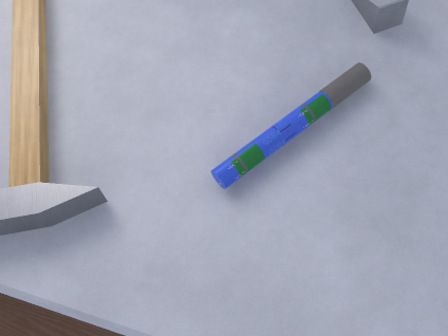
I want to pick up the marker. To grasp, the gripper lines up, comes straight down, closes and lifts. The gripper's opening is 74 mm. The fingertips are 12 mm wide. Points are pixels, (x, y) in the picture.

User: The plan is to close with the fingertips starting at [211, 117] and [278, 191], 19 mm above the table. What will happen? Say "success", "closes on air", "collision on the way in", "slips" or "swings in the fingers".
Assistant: closes on air
